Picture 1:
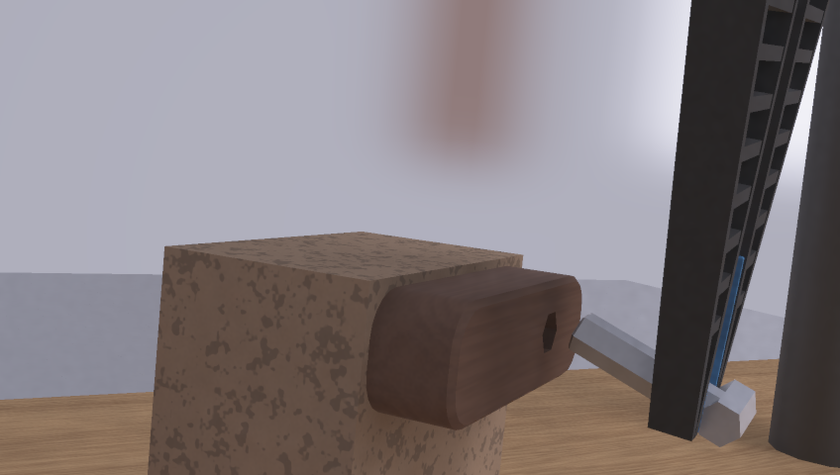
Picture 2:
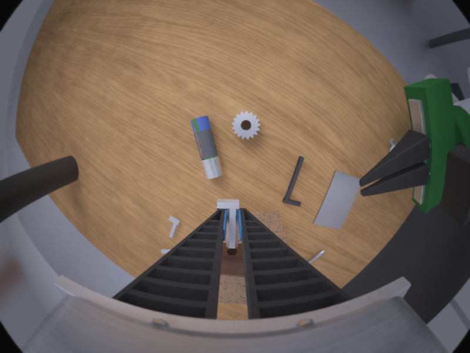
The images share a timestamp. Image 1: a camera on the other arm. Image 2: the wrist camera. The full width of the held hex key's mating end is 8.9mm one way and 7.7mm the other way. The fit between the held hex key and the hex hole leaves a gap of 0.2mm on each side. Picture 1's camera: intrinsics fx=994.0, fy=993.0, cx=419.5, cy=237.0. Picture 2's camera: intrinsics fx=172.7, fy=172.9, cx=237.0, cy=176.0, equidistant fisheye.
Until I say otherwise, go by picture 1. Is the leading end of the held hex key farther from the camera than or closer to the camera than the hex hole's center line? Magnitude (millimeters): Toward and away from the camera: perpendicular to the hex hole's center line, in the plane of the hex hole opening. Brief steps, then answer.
Picture 1: tip at x=578, y=329, hex hole at x=549, y=332
Picture 2: tip at x=232, y=247, hex hole at x=232, y=251
Let g be the gap along the axis, d the offset away from picture 1's camera, and s the offset downward in picture 1
s ≈ -1.6 mm
In picture 1 it looks 5.6 mm out along the axis: 0.96 g + 0.29 d = 5.6
In picture 2 it looks 0.0 mm across the axis (right is positive): -0.95 d + 0.31 s = 0.0
Solving: g = 6.0 mm, d = -0.5 mm
Answer: closer, 0.5 mm
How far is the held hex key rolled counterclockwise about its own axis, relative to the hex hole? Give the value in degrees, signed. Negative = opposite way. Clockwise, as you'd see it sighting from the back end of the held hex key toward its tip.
6
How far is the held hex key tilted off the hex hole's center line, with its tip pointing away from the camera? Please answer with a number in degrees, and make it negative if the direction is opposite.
-4
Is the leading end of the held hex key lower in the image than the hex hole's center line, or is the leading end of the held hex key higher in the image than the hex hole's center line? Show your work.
Tip at x=578, y=329, hex hole at x=549, y=332
Gap along the axis ≈ 6.0 mm
Pushed straight in, it lands at x=550, y=324
Its miss has a component of 7.6 px up in the image
Scale that way ≈ 4.86 px/mm
Offset = 7.6 / 4.86 = 1.6 mm
Answer: higher
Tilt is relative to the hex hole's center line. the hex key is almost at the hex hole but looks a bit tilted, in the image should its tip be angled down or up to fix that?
its tip should be angled down.
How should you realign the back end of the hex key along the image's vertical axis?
Tilt it up
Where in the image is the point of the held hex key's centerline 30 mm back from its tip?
x=711, y=410
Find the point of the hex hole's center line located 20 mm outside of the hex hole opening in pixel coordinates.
x=646, y=349
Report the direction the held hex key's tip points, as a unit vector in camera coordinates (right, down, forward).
[-0.80, -0.48, 0.36]
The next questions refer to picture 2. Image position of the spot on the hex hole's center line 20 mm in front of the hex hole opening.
x=231, y=231
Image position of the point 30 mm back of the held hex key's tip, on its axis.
x=232, y=208
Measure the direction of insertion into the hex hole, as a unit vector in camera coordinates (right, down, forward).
[0.01, 0.96, 0.29]
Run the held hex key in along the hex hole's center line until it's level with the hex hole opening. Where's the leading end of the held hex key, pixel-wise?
x=232, y=253
